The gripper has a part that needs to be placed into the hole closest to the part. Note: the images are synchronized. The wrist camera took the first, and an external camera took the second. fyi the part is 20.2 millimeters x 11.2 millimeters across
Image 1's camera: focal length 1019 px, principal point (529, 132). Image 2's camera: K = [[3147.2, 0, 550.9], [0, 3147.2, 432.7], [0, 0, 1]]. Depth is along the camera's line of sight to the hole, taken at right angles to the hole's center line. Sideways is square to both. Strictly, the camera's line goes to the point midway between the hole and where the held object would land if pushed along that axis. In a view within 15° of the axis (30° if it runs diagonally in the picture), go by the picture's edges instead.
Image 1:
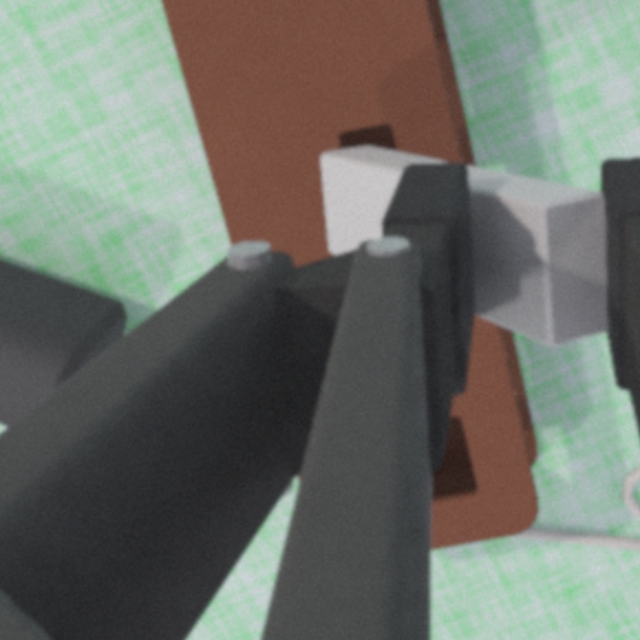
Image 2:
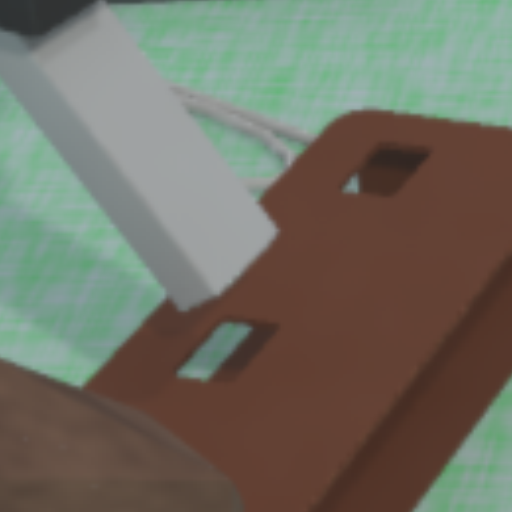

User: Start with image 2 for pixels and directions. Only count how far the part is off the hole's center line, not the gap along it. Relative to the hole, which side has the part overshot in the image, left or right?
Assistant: Right
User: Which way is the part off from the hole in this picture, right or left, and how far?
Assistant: Right, 2.4 mm
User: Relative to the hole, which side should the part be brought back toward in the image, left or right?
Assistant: Left
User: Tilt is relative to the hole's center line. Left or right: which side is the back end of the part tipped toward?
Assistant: Left
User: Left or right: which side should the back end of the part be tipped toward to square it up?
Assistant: Right
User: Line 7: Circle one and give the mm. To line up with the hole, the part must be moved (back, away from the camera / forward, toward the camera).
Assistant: Back, away from the camera, 1.4 mm
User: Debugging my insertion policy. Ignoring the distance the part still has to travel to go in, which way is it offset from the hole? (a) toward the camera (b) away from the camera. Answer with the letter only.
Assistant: a
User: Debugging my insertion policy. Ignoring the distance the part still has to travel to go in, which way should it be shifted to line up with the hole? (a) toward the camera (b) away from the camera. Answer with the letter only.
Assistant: b
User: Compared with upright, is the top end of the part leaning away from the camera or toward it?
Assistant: away
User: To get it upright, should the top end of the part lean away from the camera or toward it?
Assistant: toward
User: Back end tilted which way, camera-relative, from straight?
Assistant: Away from the camera.
